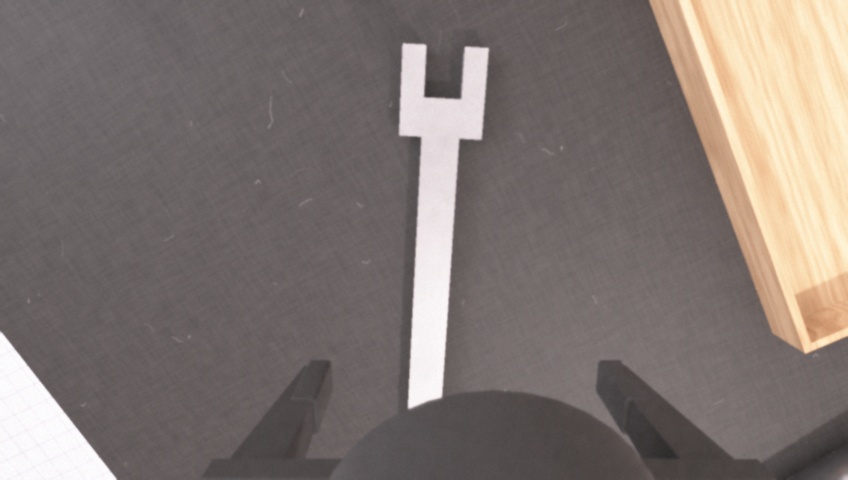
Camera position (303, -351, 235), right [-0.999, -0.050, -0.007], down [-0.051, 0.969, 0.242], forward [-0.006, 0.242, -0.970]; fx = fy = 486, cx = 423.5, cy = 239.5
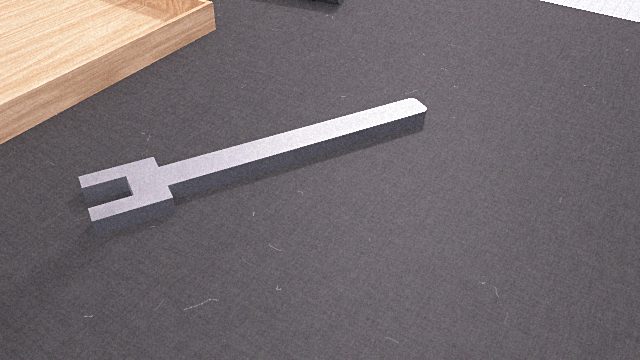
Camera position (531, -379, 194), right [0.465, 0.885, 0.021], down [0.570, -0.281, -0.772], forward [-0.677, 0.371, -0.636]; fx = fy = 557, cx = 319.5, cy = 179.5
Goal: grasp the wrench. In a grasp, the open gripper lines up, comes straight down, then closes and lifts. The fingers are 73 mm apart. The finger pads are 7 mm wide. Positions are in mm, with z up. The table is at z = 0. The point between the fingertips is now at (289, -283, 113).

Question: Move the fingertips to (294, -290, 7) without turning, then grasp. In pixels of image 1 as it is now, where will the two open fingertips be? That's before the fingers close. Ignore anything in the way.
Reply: (363, 250) and (514, 249)

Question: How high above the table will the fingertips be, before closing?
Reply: 7 mm

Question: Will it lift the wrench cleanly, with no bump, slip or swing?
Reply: Yes.
